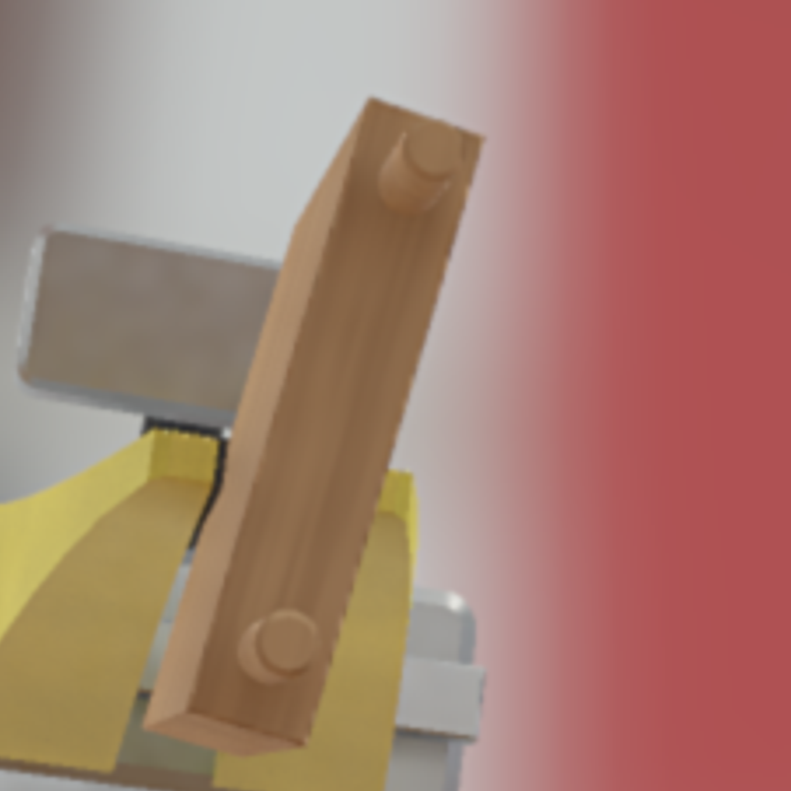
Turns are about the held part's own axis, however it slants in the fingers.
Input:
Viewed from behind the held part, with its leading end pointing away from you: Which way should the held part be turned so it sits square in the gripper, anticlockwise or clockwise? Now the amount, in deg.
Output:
8° clockwise
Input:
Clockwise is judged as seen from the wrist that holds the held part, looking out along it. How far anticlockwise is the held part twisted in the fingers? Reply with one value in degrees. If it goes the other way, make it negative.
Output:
8
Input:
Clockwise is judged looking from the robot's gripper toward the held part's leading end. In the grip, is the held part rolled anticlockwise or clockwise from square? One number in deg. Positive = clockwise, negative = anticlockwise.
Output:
-8
